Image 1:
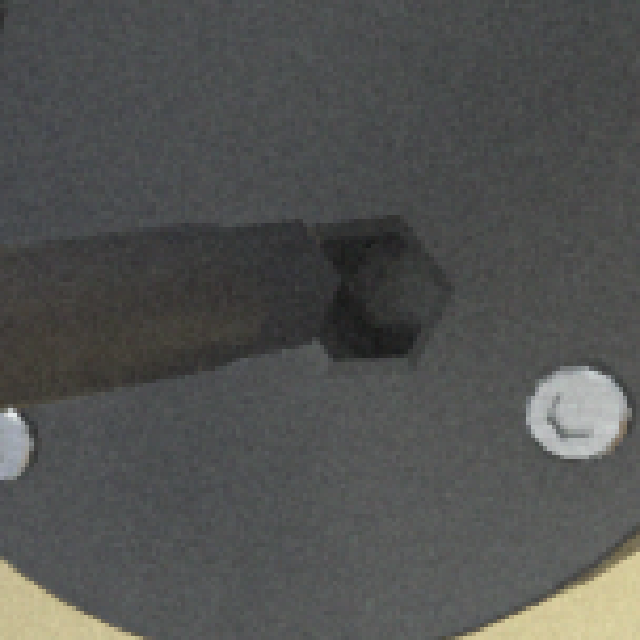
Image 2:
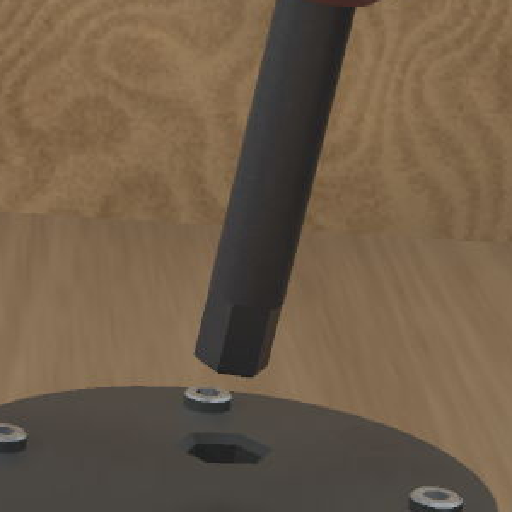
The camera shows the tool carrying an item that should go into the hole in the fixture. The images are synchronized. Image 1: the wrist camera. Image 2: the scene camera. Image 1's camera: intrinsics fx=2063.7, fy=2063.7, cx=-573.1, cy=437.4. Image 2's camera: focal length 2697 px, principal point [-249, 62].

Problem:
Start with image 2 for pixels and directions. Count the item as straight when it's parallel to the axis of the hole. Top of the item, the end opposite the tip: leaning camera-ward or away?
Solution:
Camera-ward
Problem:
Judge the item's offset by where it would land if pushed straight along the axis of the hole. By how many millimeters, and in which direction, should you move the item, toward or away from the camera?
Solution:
1.8 mm away from the camera
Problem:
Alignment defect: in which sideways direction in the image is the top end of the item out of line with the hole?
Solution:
Right
